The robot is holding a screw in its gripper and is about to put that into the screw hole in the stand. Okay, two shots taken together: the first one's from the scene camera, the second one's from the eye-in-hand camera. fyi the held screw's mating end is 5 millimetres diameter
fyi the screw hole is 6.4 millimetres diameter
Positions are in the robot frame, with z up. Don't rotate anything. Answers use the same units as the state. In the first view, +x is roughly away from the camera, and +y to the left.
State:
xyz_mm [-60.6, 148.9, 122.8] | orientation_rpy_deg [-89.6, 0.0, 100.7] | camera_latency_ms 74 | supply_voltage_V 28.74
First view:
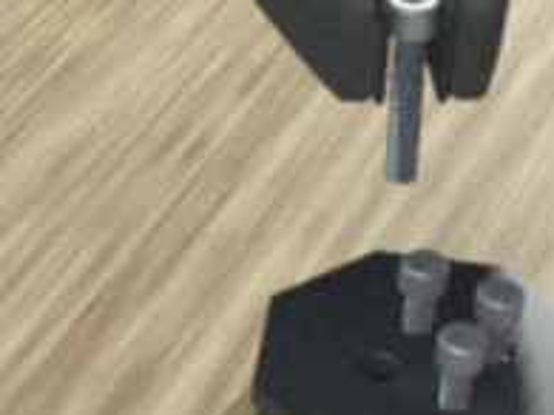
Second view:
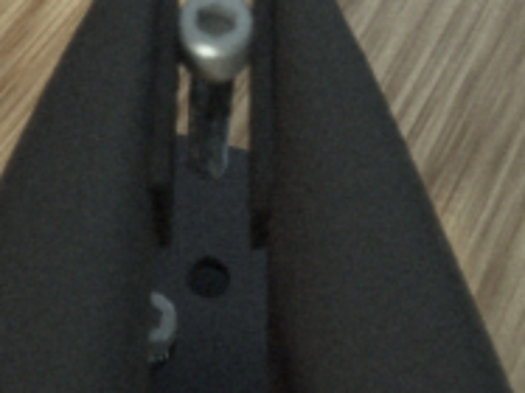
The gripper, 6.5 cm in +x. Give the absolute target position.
[4.4, 148.9, 122.8]
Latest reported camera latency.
74 ms
